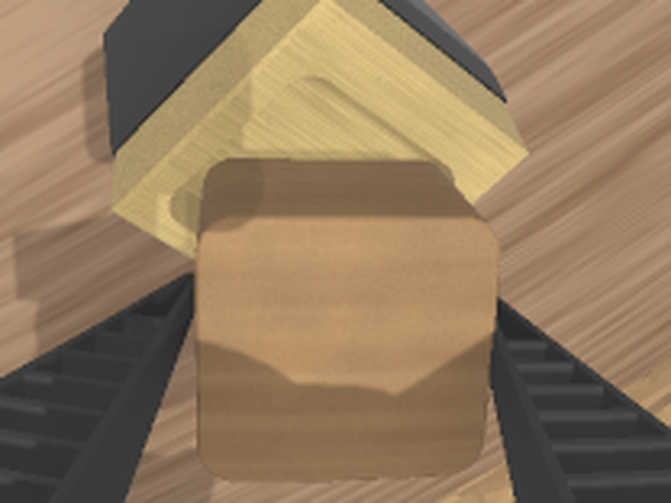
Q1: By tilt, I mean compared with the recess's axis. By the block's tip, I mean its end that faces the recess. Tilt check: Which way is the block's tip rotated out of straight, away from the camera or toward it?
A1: The tip is rotated 23.1° away from the camera.
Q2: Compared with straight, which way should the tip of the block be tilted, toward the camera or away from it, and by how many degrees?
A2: Toward the camera, 23.1°
